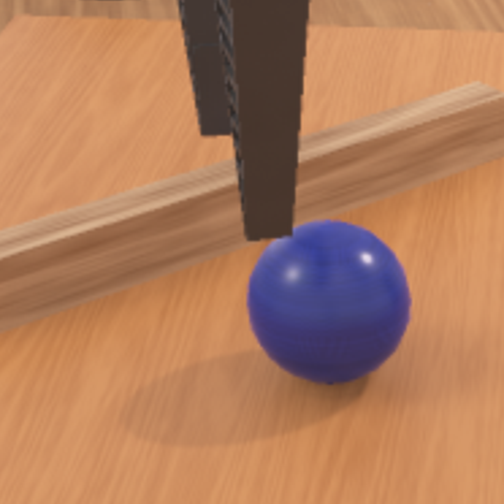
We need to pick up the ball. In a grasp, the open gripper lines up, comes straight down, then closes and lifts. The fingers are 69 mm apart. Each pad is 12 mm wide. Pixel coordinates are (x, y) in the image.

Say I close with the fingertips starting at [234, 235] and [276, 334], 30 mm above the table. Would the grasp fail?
Yes.
